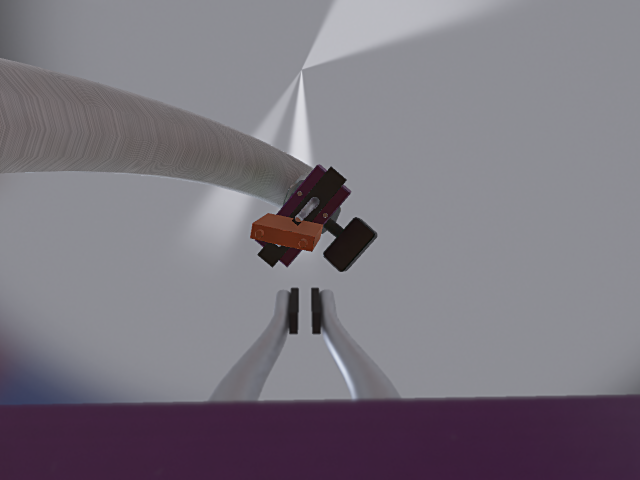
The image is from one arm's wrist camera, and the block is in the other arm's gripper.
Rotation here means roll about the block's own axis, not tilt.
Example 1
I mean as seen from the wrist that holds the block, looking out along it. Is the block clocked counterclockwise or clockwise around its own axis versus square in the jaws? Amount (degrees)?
Clockwise, 28.8 degrees

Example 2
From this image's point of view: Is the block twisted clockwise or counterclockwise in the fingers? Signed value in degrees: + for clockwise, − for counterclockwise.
-28.8

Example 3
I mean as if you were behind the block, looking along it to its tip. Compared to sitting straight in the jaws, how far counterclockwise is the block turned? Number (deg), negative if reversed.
-28.8

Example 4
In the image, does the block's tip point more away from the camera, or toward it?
Toward
